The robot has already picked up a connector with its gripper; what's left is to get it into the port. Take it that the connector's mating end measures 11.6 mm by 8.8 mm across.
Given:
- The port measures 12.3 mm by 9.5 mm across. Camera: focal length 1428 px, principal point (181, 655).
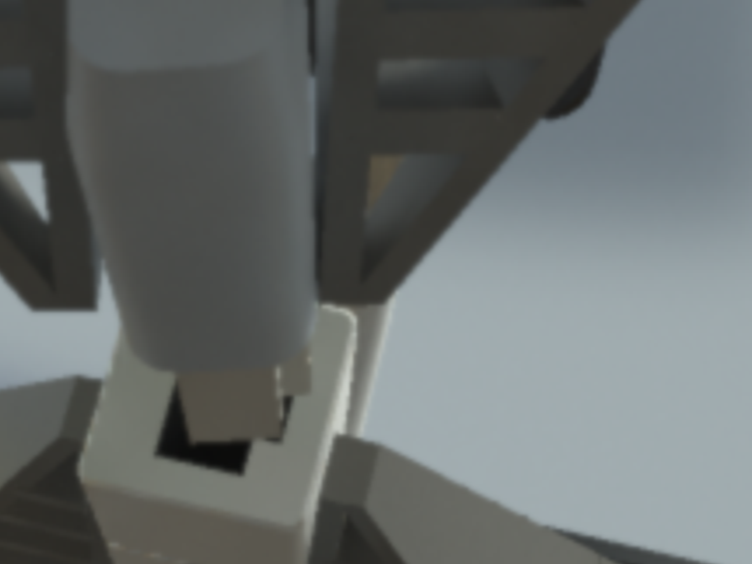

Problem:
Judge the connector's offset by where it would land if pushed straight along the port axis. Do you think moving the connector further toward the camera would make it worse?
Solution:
Yes
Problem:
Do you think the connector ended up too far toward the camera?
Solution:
Yes
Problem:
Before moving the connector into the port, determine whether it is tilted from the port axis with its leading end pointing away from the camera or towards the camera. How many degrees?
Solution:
4 degrees towards
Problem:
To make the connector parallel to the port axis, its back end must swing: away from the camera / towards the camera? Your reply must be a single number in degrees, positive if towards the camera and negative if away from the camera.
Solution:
+4
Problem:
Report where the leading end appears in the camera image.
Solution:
(235, 369)
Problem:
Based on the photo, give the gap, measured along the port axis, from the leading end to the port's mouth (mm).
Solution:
7.9
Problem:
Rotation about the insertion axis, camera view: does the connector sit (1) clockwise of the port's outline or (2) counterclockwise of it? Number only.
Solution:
2
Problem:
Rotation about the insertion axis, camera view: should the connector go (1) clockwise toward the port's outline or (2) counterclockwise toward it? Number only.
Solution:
1
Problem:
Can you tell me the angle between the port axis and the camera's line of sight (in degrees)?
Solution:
23
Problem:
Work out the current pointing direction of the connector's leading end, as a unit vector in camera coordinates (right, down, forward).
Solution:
[0.10, 0.29, 0.95]
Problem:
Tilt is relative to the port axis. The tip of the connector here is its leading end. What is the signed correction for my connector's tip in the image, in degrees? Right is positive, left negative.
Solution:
-2°
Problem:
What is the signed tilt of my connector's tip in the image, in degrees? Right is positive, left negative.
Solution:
2°
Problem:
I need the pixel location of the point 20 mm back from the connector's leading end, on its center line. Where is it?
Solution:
(212, 210)
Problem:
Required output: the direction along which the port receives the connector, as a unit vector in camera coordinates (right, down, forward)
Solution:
[0.07, 0.22, 0.97]
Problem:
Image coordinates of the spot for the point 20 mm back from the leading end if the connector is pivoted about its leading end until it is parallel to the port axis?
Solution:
(225, 230)
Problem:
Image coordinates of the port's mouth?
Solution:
(218, 394)
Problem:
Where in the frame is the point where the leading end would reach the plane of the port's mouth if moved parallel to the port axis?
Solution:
(238, 411)
